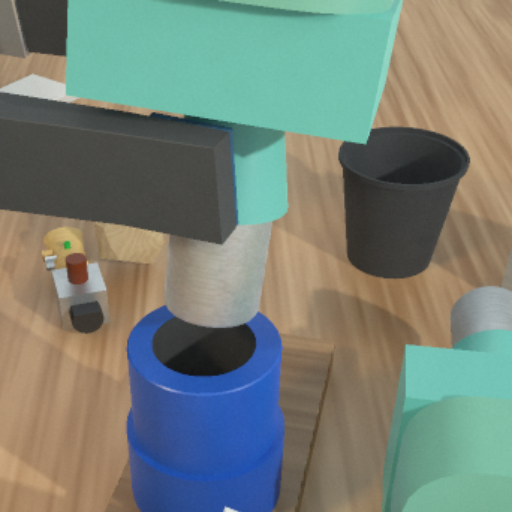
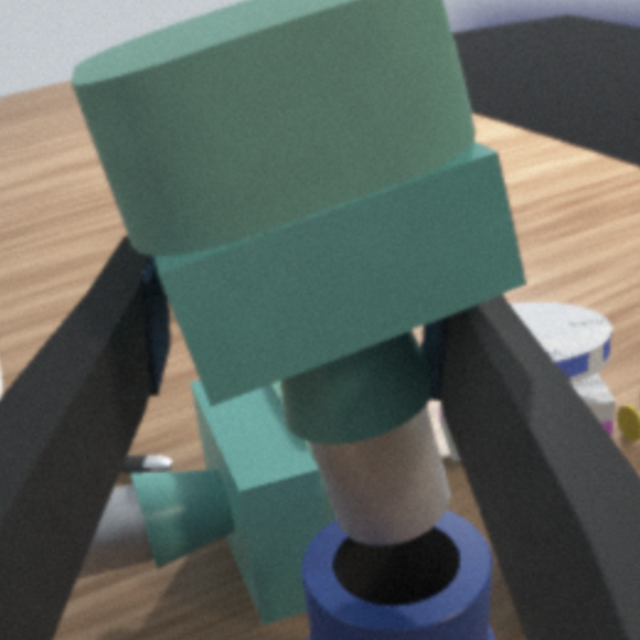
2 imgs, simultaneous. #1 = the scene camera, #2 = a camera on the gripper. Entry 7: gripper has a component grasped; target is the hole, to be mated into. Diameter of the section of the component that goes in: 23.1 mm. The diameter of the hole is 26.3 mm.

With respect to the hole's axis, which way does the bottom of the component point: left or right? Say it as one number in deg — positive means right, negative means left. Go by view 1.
-7

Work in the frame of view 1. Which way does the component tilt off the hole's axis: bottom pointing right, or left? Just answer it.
Left

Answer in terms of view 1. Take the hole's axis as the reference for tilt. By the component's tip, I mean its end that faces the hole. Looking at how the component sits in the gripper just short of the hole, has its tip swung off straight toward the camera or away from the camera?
Its tip has swung 9° toward the camera.

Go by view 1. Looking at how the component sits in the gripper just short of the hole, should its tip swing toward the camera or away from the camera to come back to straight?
Its tip should swing 9° away from the camera.

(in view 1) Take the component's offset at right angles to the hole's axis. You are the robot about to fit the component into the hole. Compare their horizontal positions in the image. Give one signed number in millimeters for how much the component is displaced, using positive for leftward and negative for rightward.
-1.8 mm

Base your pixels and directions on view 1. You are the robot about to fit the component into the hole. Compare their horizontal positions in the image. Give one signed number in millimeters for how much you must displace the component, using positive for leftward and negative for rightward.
+1.8 mm

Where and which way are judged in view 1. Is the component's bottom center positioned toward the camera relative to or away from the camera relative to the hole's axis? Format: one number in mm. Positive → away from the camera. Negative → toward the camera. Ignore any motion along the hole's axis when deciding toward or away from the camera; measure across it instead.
-1.1

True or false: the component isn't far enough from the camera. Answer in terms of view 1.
True
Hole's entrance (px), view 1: (203, 342)
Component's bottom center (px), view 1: (210, 305)
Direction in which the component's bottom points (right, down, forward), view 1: [-0.08, 0.85, 0.52]
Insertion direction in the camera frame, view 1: [0.04, 0.77, 0.64]
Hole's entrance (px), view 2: (396, 560)
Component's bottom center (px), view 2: (394, 508)
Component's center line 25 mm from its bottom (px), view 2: (362, 405)
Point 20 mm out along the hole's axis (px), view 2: (392, 484)
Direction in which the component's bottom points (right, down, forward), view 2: [0.28, 0.87, 0.40]
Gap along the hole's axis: 12.4 mm
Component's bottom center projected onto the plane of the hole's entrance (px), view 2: (396, 553)
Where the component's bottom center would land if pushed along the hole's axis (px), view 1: (211, 345)

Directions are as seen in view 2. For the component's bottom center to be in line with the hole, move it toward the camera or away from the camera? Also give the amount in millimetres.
Toward, 2.1 mm

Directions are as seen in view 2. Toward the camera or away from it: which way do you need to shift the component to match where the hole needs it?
Toward
